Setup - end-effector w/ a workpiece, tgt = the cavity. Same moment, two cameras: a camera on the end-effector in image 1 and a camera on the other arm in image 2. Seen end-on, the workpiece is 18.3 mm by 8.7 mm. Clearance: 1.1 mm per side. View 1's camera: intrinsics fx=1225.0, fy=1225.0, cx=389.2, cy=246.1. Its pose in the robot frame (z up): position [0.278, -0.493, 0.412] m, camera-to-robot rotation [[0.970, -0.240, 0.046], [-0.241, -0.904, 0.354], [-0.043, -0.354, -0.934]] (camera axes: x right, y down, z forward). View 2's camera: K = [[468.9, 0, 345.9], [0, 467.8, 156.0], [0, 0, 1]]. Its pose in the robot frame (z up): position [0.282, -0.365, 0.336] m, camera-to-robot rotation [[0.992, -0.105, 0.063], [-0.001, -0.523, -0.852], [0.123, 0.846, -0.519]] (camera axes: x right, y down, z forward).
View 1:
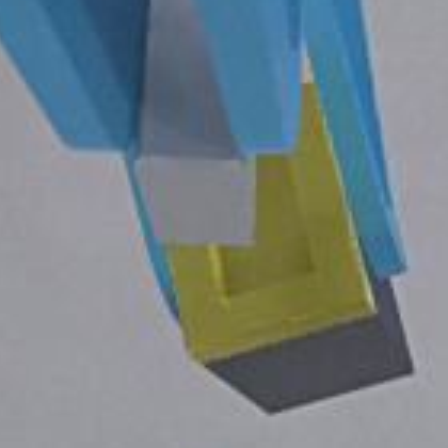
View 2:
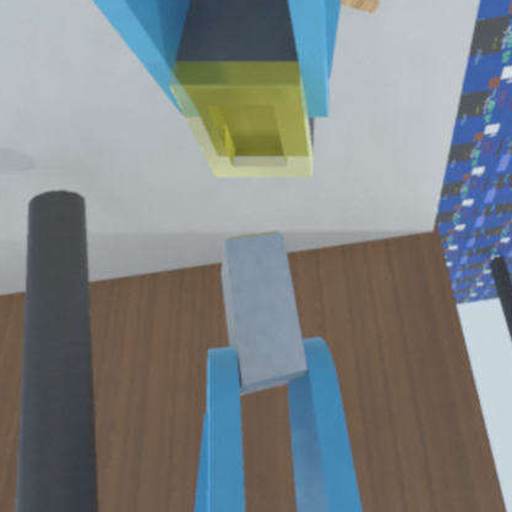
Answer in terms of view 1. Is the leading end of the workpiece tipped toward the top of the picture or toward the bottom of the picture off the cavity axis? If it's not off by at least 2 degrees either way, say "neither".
neither

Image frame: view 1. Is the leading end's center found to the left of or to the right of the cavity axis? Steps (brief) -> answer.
Leading end at (210, 154), cavity at (248, 201)
Gap along the axis ≈ 20.4 mm
Pushed straight in, it lands at (265, 225)
Its miss has a component of 17.9 px to the right
Scale that way ≈ 8.74 px/mm
Offset = 17.9 / 8.74 = 2.0 mm
So: right

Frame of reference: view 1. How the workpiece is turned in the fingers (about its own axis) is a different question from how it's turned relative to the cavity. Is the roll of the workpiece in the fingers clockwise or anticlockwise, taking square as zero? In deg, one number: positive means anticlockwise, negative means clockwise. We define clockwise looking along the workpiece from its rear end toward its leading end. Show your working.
Across its leading end, its midline runs from (170, 153) to (250, 155)
Square in the fingers, that would run from (170, 152) to (250, 156)
So it's rolled about 1° anticlockwise
So: 1

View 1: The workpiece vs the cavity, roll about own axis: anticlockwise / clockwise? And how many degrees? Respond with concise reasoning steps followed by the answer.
Across its leading end, its midline runs from (170, 153) to (250, 155)
Matched to the cavity, that would run from (170, 162) to (249, 146)
So it's rolled about 14° clockwise
So: 14 degrees clockwise

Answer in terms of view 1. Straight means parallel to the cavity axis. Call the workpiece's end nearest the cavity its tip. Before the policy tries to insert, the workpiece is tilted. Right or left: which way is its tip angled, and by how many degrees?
Left, 14 degrees

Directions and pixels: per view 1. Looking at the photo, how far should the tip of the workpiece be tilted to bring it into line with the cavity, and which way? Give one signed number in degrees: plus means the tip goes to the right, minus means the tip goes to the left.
14°

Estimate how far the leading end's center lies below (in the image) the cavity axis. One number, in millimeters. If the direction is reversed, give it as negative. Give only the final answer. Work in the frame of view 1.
2.9

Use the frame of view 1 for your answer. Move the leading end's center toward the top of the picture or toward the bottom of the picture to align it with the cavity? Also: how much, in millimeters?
2.9 mm up
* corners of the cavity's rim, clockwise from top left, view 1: (184, 135), (275, 107), (315, 271), (219, 299)
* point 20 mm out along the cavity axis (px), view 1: (192, 129)
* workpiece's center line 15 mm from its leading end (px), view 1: (200, 88)
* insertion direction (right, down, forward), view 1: [0.16, 0.31, 0.94]
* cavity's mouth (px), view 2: (250, 139)
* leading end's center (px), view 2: (249, 251)
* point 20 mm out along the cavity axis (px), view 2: (237, 241)
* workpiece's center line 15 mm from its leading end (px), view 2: (262, 344)
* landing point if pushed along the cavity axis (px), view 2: (260, 148)
